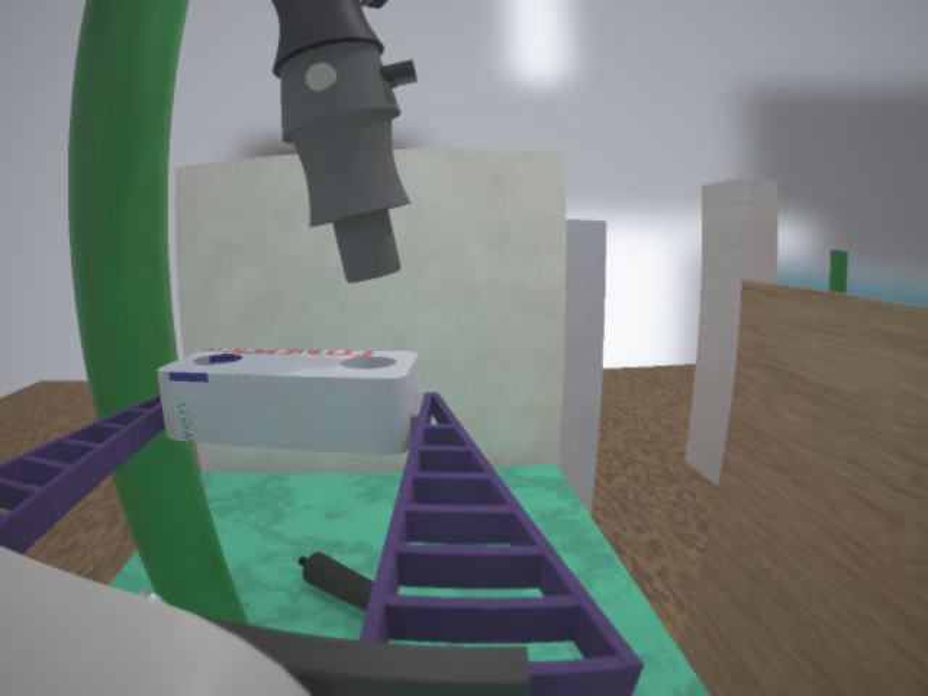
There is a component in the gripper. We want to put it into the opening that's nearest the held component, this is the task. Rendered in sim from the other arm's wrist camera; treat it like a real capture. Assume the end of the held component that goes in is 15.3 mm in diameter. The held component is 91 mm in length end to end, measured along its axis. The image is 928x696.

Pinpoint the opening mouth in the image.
[368, 362]

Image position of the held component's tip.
[374, 276]

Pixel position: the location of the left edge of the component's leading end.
[347, 282]

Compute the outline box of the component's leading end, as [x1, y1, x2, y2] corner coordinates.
[348, 269, 400, 283]

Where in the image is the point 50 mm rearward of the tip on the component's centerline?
[335, 96]

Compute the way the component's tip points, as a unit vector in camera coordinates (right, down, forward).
[0.20, 0.94, 0.27]

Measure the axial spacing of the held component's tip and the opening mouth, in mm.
23.2 mm

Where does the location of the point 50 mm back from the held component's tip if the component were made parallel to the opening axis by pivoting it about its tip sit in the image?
[376, 94]

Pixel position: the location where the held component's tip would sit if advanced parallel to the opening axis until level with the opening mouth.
[375, 360]

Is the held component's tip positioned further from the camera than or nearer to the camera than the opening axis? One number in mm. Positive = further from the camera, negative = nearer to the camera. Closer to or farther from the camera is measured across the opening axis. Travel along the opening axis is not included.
1.6

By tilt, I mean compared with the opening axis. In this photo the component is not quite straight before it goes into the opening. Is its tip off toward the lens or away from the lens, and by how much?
Away from the lens, 2.8°

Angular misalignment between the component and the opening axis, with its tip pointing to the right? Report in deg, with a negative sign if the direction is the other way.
12.6
